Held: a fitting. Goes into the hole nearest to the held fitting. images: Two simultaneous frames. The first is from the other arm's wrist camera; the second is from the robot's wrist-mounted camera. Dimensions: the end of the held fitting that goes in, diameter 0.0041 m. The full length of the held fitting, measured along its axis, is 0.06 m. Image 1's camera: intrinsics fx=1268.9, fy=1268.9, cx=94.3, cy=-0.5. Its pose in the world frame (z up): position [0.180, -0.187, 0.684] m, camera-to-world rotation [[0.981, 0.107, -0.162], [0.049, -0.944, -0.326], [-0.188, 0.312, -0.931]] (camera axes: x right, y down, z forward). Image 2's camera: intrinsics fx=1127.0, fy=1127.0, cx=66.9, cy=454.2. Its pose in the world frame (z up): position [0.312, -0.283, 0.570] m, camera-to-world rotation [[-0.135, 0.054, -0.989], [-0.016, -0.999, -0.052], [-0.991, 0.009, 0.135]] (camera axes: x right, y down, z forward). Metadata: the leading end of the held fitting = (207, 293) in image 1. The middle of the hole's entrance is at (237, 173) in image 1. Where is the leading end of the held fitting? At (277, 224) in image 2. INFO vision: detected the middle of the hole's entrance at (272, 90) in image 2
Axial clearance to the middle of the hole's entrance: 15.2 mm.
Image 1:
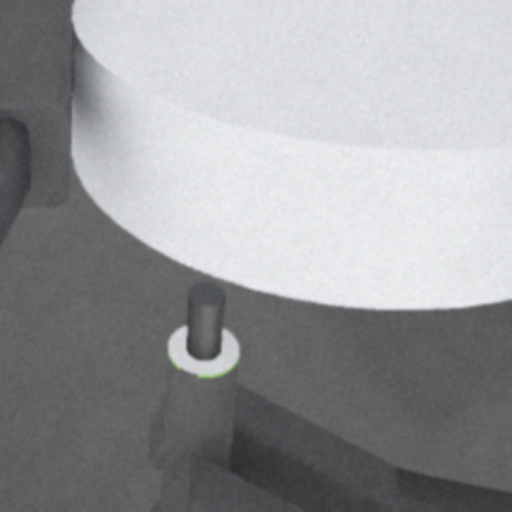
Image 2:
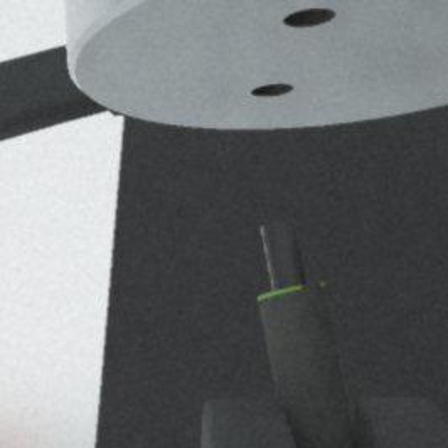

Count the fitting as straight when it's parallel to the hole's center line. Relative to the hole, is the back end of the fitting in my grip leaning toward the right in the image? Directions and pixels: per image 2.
Yes

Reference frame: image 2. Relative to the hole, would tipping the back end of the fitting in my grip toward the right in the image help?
No

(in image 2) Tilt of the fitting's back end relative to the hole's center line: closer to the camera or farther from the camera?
farther

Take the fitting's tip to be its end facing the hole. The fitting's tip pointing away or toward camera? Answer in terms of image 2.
toward

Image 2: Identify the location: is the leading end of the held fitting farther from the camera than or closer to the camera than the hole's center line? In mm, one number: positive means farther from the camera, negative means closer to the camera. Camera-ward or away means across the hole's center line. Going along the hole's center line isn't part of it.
2.5

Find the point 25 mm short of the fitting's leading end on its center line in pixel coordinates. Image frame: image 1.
(197, 452)

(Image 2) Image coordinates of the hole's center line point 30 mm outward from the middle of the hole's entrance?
(286, 345)

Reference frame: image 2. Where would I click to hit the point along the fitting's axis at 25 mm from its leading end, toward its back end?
(317, 428)

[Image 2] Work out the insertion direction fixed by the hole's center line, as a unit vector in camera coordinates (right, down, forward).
[-0.06, -1.00, -0.02]

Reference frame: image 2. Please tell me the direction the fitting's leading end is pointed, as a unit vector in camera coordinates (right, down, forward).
[-0.20, -0.98, -0.02]

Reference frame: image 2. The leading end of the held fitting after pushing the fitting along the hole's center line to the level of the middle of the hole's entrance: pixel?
(270, 96)

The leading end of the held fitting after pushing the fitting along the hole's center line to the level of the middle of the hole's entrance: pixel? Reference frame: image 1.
(213, 170)
